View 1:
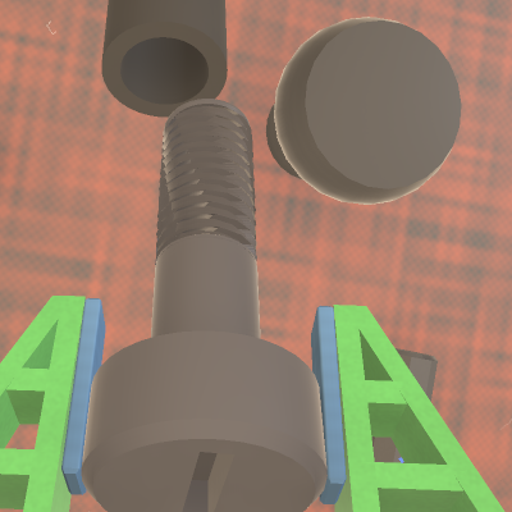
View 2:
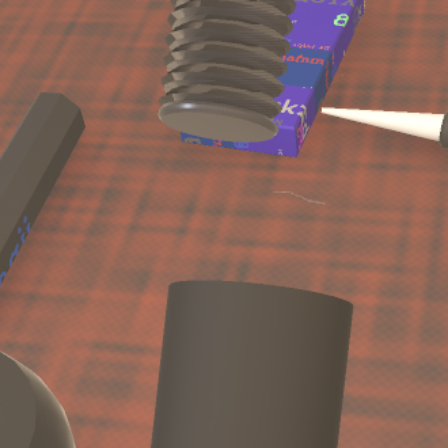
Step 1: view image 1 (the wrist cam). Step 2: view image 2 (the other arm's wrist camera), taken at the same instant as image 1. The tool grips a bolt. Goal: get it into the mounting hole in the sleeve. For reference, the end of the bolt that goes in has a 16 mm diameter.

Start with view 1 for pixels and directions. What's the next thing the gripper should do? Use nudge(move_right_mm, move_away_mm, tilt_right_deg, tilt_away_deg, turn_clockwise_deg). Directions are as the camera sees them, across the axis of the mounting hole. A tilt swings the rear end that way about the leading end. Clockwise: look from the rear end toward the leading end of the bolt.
nudge(-8.2, 4.5, 1, 5, 0)
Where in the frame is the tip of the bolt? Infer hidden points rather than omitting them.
(207, 131)
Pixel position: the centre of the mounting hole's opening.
(164, 72)
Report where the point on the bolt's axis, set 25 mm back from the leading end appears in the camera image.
(206, 235)
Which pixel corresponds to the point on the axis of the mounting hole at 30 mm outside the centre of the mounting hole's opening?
(160, 188)
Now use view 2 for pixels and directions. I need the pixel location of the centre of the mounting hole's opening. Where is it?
(260, 297)
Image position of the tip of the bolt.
(217, 128)
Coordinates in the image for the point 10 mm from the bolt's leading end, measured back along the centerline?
(227, 47)
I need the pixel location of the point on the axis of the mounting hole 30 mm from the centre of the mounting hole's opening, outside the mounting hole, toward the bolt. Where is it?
(286, 73)
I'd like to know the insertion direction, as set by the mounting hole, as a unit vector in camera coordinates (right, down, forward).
[-0.11, 0.99, 0.01]
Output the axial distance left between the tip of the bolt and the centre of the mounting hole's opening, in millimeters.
20
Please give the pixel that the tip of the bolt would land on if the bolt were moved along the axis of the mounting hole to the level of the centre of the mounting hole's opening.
(200, 285)
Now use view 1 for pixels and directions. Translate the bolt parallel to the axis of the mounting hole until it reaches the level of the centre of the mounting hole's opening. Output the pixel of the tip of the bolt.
(206, 55)
